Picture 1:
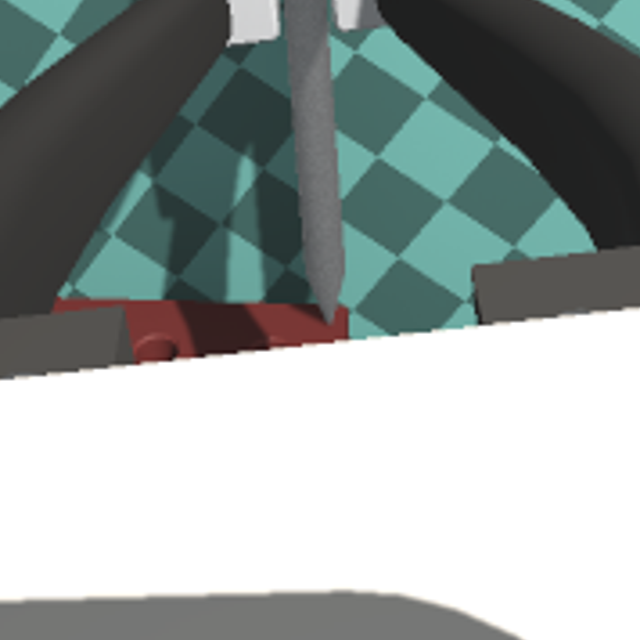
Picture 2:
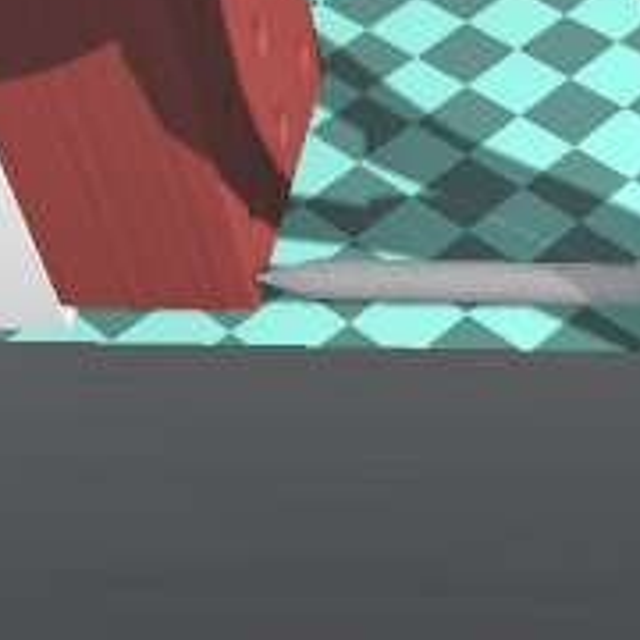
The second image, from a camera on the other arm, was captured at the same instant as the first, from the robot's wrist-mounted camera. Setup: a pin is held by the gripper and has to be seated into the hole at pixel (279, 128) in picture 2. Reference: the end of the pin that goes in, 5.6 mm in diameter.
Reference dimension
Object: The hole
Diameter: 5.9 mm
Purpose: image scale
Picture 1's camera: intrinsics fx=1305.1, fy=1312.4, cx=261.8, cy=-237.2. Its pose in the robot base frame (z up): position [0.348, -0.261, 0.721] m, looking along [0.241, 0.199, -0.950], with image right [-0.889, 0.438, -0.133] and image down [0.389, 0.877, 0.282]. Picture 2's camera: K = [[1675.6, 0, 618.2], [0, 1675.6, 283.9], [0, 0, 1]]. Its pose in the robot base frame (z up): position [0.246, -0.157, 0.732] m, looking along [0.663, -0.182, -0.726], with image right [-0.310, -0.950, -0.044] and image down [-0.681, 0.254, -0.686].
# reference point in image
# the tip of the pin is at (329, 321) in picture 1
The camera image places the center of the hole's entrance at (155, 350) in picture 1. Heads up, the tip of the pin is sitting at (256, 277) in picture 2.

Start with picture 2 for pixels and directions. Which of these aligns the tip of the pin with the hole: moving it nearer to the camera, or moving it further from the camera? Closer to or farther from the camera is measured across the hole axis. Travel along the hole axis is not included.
Further

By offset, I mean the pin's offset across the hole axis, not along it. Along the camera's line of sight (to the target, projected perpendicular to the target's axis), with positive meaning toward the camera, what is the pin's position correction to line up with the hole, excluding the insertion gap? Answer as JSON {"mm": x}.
{"mm": -12.7}
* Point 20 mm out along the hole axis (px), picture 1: (141, 225)
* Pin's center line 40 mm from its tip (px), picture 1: (309, 62)
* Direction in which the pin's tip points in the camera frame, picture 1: [0.08, 0.96, 0.26]
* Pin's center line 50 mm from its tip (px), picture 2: (622, 285)
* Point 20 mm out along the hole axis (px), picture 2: (417, 130)
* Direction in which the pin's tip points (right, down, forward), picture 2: [-1.00, -0.02, 0.07]
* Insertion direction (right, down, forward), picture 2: [-1.00, -0.02, 0.08]
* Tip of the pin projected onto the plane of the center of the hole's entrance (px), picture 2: (253, 277)
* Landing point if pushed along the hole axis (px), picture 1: (329, 325)

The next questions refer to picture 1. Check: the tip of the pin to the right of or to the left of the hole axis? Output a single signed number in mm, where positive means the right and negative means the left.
24.4

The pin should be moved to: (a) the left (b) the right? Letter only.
a
